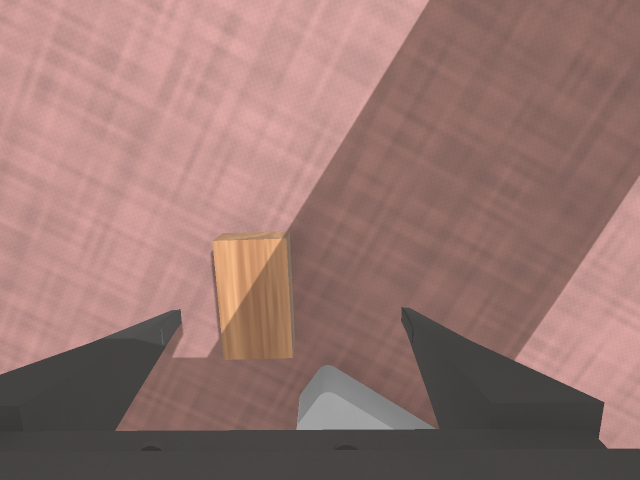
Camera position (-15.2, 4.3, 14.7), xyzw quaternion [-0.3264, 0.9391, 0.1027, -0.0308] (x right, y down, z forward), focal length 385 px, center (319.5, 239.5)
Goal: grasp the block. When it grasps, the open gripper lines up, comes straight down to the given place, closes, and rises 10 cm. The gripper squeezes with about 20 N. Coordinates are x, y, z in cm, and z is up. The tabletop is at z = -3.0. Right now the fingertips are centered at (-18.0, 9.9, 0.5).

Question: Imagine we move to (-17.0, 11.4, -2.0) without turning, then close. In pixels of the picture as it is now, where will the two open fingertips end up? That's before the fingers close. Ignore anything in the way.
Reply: (164, 305) and (352, 303)

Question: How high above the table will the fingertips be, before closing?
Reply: 1.0 cm

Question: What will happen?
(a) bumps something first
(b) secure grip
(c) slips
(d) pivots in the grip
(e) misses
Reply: b
